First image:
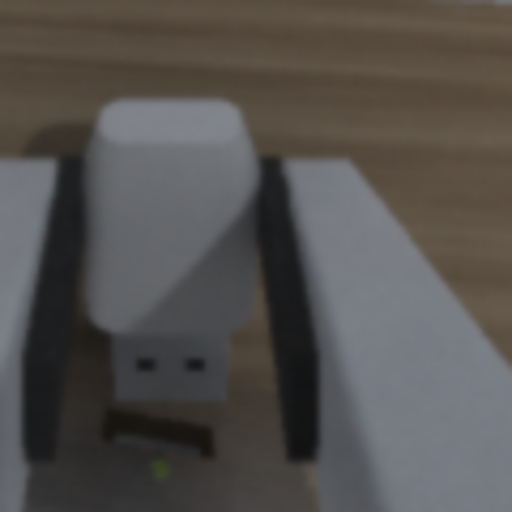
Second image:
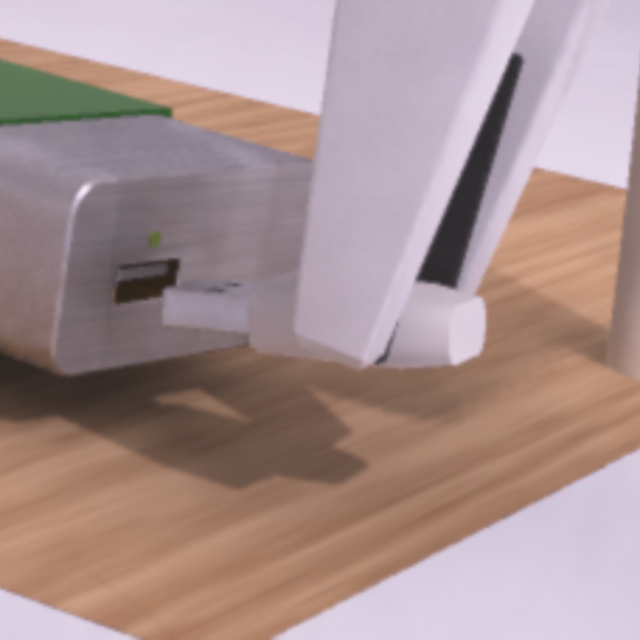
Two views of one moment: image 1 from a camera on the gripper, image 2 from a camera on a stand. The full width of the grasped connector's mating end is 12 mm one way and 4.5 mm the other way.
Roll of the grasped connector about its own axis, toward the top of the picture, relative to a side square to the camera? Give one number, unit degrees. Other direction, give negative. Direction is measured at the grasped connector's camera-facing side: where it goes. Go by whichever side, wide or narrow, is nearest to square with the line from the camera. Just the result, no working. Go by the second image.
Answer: -9
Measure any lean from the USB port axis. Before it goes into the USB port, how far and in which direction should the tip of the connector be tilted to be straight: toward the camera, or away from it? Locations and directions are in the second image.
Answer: 11° away from the camera
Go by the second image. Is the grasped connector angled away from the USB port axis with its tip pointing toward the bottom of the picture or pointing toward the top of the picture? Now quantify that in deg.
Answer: 12 deg down
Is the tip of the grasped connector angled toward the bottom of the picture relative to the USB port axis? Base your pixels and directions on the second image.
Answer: Yes
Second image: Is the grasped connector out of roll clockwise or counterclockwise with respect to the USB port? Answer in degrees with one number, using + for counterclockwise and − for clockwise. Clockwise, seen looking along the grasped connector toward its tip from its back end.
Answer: -1
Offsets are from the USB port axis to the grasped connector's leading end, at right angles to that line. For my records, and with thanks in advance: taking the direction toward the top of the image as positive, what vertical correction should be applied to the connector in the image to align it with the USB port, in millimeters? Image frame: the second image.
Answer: +1.0 mm
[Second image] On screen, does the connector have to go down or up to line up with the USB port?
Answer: Up
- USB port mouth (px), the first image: [158, 433]
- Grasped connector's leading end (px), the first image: [170, 386]
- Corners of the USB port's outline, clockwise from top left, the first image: [103, 407], [212, 427], [215, 460], [102, 440]
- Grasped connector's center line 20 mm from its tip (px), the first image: [170, 246]
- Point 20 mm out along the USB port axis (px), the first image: [204, 281]
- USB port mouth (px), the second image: [147, 280]
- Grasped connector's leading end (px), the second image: [181, 301]
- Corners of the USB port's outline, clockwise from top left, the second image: [118, 265], [180, 257], [174, 295], [113, 304]
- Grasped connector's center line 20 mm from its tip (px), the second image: [337, 317]
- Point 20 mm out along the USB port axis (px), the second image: [279, 325]
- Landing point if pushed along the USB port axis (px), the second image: [145, 289]
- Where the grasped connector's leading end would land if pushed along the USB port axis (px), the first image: [158, 426]
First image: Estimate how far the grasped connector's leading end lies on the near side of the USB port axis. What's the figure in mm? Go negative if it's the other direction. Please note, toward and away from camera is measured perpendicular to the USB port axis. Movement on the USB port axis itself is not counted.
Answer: -1.1
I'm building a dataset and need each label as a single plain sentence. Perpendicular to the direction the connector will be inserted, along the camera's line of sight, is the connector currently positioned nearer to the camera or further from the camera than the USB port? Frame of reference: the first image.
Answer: It is positioned further from the camera.
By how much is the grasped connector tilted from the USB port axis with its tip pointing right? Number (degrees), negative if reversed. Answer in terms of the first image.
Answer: 12
